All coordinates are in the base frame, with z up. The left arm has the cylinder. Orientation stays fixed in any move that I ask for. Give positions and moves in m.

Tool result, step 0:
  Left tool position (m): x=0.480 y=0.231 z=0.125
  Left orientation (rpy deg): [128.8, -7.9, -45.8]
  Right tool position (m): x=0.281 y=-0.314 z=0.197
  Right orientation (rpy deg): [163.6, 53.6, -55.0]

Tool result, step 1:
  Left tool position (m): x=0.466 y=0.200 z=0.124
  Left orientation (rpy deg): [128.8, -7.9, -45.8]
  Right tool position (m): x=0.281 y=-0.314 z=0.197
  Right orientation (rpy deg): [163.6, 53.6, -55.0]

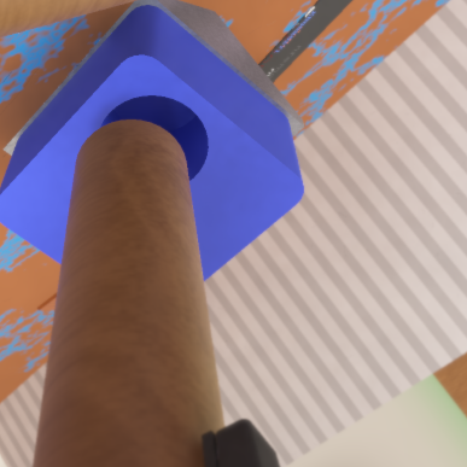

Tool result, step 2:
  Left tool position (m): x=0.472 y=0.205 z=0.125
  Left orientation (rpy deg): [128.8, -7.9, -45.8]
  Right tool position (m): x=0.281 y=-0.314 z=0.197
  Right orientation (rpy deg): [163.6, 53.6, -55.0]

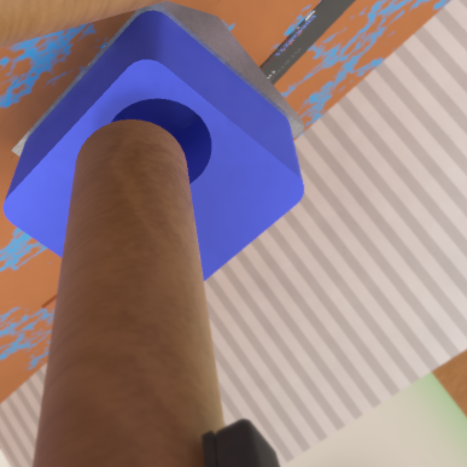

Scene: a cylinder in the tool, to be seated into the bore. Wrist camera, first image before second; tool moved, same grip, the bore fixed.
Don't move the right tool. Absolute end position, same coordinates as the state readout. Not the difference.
x=0.281 y=-0.314 z=0.197
